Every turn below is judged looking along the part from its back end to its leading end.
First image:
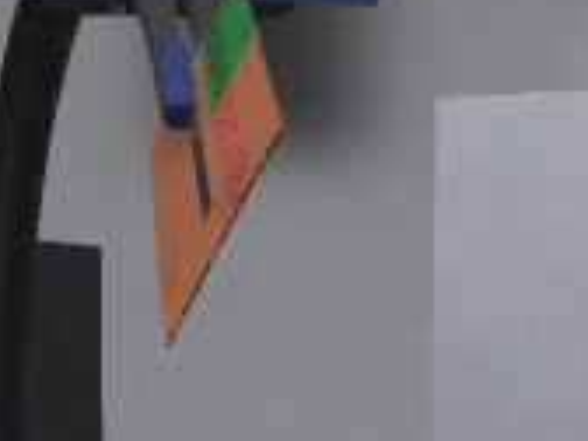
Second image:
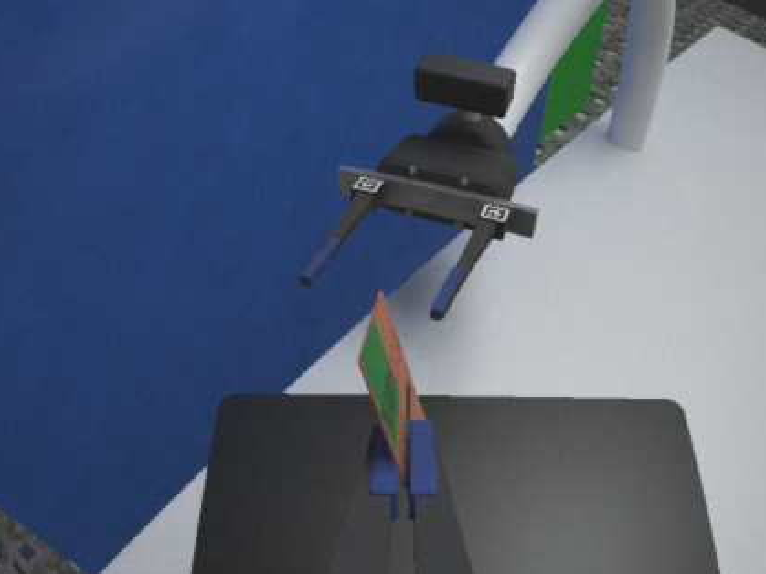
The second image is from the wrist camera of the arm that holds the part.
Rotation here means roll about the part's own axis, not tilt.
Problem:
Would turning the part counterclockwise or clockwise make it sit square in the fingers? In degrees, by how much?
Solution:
Clockwise, 19.5°

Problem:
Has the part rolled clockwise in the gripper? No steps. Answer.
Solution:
No
